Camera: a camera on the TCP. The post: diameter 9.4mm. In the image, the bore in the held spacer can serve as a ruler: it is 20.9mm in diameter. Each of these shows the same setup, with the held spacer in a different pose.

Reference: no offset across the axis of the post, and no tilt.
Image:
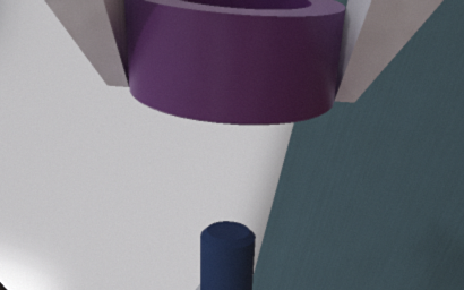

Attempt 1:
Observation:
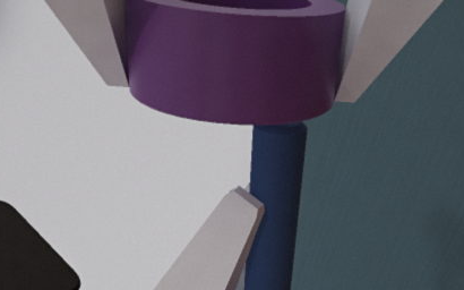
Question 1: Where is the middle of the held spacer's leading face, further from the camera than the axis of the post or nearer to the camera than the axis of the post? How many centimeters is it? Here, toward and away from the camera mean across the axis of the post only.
1.08 cm nearer
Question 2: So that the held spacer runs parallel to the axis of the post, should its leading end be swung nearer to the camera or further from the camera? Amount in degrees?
0°
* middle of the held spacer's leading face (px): (233, 94)

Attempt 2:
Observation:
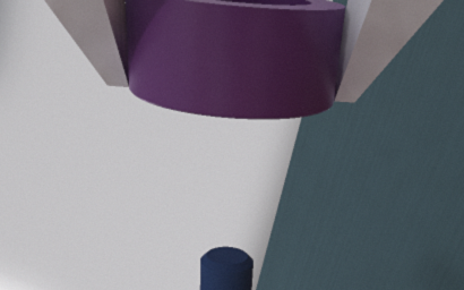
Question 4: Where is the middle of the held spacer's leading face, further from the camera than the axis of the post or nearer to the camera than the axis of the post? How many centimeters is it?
0.19 cm nearer
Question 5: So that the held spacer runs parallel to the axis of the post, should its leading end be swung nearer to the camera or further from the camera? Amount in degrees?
0°
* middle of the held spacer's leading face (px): (232, 94)

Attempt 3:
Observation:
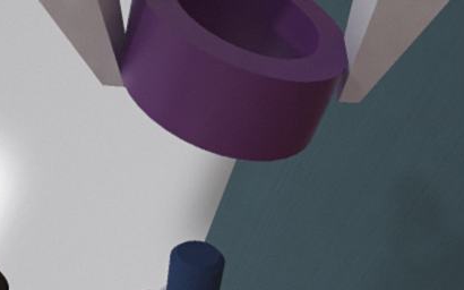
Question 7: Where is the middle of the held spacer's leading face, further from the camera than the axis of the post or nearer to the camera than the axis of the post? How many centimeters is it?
0.68 cm further
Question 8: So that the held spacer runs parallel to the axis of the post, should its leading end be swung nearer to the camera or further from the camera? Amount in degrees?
8° nearer
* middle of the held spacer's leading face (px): (221, 94)

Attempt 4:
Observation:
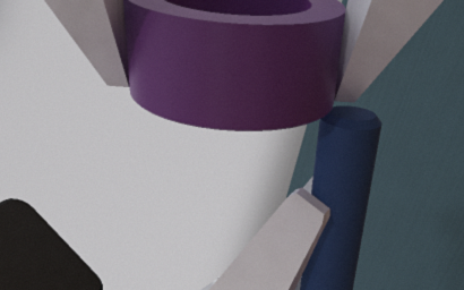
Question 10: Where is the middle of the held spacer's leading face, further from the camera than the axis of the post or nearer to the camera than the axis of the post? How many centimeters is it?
0.06 cm further
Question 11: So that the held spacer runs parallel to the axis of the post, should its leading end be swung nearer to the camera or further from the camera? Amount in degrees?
3° nearer
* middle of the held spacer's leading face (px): (233, 95)

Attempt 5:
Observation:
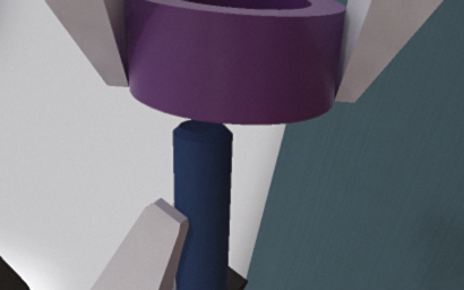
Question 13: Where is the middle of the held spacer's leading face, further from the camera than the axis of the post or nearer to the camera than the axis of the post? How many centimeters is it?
0.14 cm nearer
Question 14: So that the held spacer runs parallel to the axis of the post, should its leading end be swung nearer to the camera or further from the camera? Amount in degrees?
0°
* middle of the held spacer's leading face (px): (232, 94)

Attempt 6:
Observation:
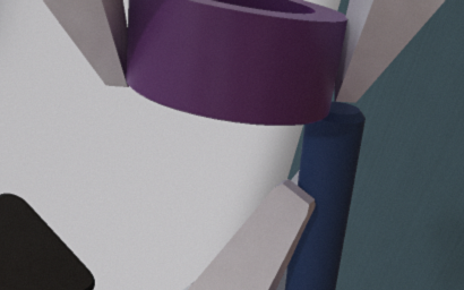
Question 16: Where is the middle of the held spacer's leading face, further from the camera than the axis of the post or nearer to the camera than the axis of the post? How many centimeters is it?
0.39 cm nearer
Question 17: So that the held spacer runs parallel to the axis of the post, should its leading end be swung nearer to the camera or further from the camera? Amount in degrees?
1° further
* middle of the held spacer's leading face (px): (229, 94)

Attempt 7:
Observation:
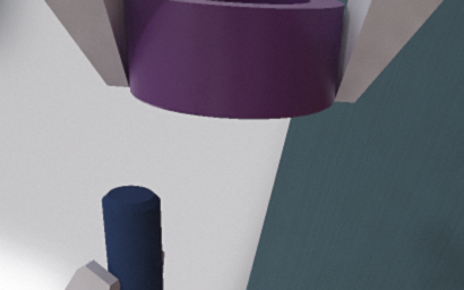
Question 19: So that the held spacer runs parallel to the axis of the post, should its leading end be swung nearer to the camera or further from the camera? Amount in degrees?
3° further
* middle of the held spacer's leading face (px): (233, 94)
